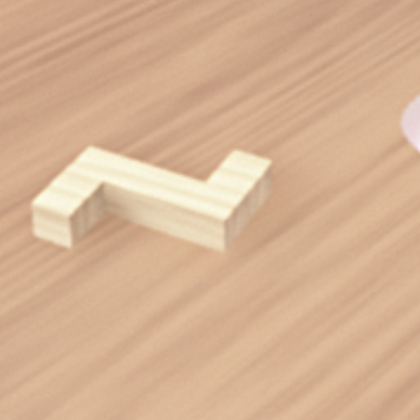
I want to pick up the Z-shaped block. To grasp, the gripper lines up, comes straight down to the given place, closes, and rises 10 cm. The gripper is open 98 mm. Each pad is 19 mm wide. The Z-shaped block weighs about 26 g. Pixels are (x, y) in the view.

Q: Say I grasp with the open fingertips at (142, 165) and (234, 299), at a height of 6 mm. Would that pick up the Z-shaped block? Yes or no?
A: Yes
